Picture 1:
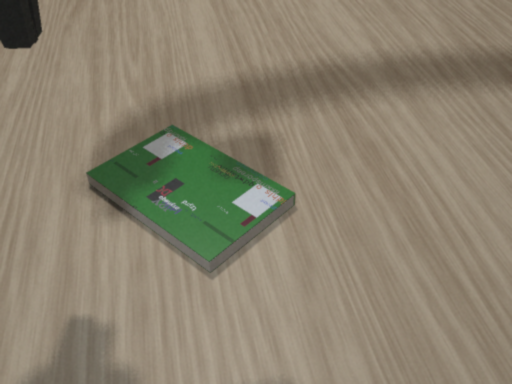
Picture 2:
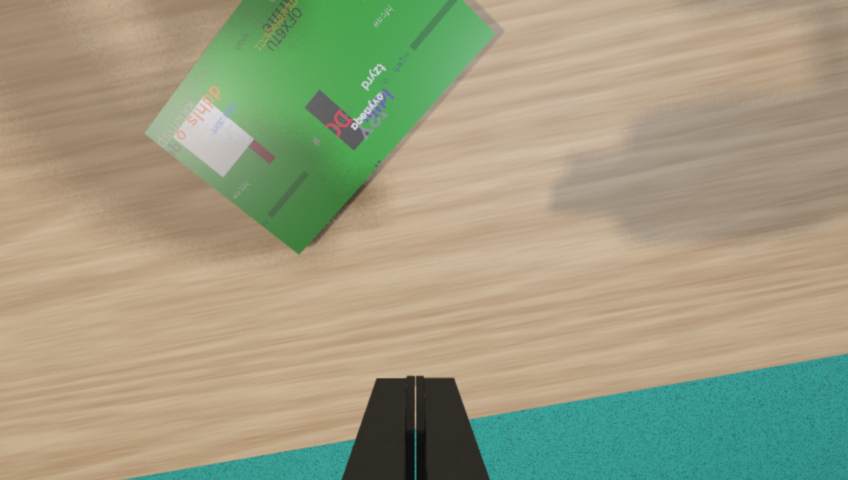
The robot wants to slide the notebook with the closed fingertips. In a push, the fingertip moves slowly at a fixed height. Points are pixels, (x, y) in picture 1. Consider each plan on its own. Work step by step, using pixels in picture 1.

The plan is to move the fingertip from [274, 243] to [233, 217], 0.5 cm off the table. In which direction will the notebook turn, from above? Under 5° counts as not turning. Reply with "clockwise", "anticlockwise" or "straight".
Center of mass: [188, 188]
The line of the push goes through the center of mass.
That leaves almost no lever to turn it.
Answer: straight

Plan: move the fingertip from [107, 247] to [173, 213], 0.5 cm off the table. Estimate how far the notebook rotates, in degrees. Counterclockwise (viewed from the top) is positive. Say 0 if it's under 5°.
Center of mass: [188, 188]
Looking along the push, its line passes 1.5 cm right of the center of mass.
Pushing on the right turns it counterclockwise.
Answer: 10

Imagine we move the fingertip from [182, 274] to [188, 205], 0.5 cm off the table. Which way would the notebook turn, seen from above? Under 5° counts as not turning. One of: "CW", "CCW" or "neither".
Center of mass: [188, 188]
The line of the push goes through the center of mass.
The fingertip meets that side 45° from head-on, so it slides along it, and the force ends up right of the center of mass.
That turns it counterclockwise.
Answer: CCW

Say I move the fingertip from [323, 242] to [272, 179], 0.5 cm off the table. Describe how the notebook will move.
Center of mass: [188, 188]
Looking along the push, its line passes 6.1 cm right of the center of mass.
Pushing on the right turns it counterclockwise.
Answer: It slides, and turns counterclockwise by about 20° (seen from above).

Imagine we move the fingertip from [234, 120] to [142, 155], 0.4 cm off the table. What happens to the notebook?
Center of mass: [188, 188]
Looking along the push, its line passes 6.0 cm right of the center of mass.
Pushing on the right turns it counterclockwise.
Answer: It slides, and turns counterclockwise by about 30° (seen from above).
